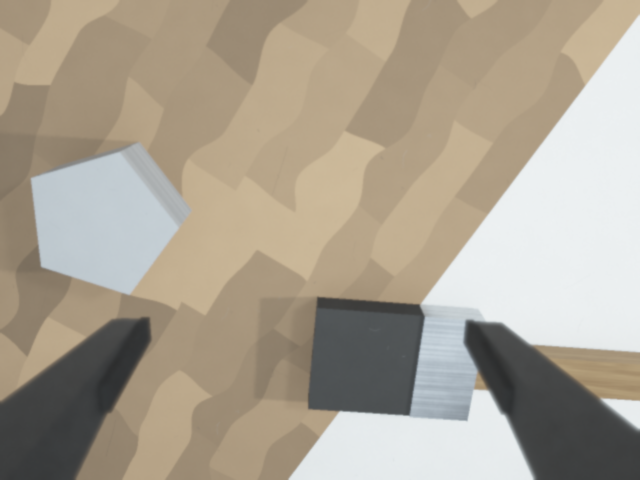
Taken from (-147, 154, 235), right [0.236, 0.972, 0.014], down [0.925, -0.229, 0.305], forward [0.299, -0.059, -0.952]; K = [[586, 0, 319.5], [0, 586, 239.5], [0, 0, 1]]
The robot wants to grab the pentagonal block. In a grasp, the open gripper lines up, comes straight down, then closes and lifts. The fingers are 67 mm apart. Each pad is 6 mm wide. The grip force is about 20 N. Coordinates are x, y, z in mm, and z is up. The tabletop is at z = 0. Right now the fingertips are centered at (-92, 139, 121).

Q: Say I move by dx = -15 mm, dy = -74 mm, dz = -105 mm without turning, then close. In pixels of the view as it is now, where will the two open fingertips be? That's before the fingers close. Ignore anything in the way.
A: (26, 214) and (201, 216)

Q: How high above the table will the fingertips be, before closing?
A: 16 mm

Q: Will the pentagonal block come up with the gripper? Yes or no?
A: Yes

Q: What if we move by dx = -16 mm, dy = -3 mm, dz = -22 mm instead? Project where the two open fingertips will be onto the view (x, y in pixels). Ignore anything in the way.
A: (143, 232) and (420, 235)

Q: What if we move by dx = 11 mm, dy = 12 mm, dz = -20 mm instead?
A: (230, 320) and (495, 322)

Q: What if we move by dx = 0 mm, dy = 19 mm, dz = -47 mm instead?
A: (257, 240) and (488, 242)
